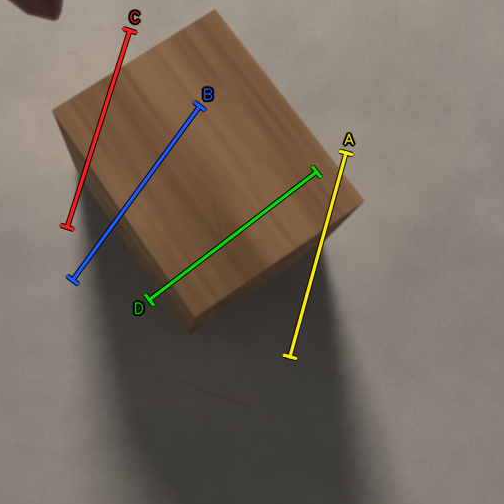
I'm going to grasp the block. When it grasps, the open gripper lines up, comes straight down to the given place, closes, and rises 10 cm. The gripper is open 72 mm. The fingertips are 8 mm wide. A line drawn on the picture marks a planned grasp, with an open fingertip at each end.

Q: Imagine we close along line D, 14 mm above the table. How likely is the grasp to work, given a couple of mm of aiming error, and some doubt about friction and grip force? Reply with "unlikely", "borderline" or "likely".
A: likely
